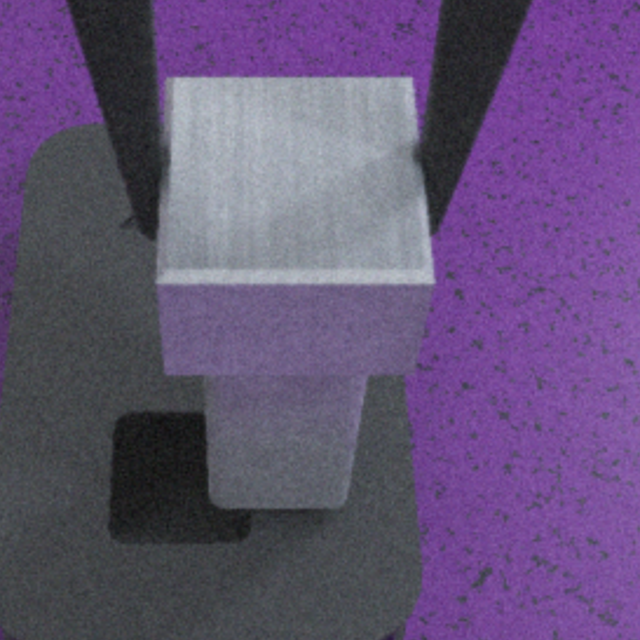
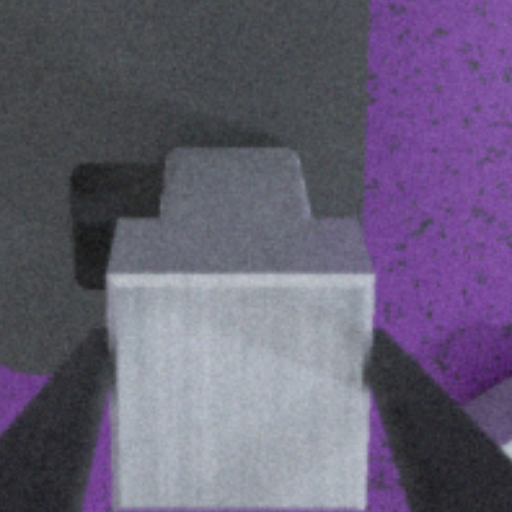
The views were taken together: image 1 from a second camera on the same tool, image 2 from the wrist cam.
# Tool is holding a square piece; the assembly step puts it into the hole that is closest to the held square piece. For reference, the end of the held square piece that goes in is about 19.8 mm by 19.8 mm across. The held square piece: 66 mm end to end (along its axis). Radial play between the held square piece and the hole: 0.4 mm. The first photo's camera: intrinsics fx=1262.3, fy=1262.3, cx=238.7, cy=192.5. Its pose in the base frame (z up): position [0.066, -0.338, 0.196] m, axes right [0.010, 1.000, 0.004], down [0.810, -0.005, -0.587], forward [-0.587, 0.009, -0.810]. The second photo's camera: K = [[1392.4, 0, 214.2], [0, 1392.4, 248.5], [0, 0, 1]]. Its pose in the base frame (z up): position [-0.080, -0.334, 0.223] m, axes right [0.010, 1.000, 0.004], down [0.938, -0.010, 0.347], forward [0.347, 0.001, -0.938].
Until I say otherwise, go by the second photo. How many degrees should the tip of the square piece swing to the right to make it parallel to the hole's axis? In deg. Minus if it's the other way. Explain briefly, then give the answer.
Tip at (232, 209)
50 mm back along its center line: (237, 339)
If it were straight, that would be at (239, 347)
The difference has a component of 2.3 px to the left
At about 8.55 px/mm, that's 2.3 / 8.55 = 0.3 mm
Its tail end leans asin(0.3 / 50) = 0° that way
So: 0

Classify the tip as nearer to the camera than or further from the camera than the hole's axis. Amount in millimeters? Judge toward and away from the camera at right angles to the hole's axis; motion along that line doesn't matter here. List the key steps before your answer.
The second photo: tip at (232, 209), hole at (139, 227)
The first photo: tip at (277, 446), hole at (180, 475)
Let g be the gap along the axis, d the offset away from the second photo's camera, and s the offset to the right in the second photo
s ≈ 13.9 mm
In the second photo it looks -4.5 mm out along the axis: 0.34 g + 0.94 d - 0.09 s = -4.5
In the first photo it looks 2.9 mm out along the axis: 0.4 g - 0.91 d - 0.14 s = 2.9
Solving: g = 2.3 mm, d = -4.3 mm
So: nearer, 4.3 mm

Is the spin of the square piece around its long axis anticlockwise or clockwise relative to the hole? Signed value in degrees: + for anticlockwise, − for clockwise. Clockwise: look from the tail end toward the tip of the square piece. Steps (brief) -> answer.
Across its tip, its midline runs from (169, 209) to (295, 209)
Matched to the hole, that would run from (169, 210) to (295, 209)
So it's rolled about 1° clockwise
So: -1

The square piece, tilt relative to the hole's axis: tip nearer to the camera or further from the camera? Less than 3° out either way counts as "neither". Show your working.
If it were straight, the square piece would be seen about 19° from end-on
It's seen about 18° from end-on
Its tail end leans 19 - 18 = 1° nearer to the camera, so its tip points further from the camera
So: neither

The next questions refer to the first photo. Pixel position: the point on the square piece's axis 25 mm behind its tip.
(281, 362)

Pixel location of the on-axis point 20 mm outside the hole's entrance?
(175, 414)

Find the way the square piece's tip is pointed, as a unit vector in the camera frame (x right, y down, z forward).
[0.00, 0.60, 0.80]

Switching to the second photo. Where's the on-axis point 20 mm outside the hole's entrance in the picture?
(132, 274)

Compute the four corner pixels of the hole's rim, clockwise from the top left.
(69, 163), (206, 162), (207, 288), (75, 290)

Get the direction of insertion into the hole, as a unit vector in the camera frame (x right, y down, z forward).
[0.00, -0.35, 0.94]

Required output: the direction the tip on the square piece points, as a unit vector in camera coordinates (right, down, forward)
[0.00, -0.33, 0.94]

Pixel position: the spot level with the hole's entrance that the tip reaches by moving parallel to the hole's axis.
(232, 204)

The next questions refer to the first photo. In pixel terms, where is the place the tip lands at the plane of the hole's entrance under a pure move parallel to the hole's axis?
(276, 452)
